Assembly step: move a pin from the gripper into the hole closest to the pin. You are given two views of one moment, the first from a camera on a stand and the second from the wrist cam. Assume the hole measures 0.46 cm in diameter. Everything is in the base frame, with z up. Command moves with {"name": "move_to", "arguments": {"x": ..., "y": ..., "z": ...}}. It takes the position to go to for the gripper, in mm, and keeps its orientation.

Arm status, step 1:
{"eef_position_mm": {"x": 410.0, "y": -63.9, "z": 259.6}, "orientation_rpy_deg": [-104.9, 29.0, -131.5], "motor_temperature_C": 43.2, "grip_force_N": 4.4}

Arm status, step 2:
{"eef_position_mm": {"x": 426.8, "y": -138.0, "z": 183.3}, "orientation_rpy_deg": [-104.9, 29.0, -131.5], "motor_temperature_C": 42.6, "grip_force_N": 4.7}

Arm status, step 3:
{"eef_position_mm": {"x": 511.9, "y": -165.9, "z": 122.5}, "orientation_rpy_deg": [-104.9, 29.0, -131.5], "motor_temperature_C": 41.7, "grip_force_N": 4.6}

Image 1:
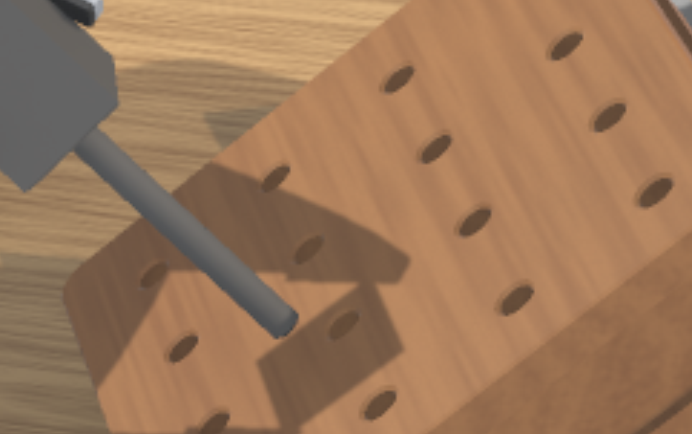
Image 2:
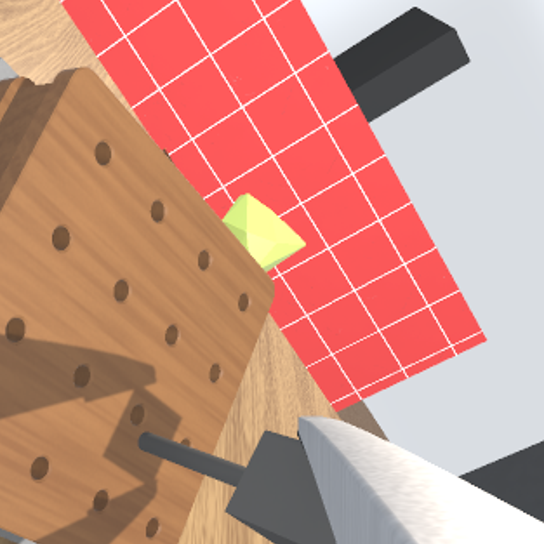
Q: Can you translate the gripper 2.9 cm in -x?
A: {"name": "move_to", "arguments": {"x": 482.9, "y": -165.9, "z": 122.5}}
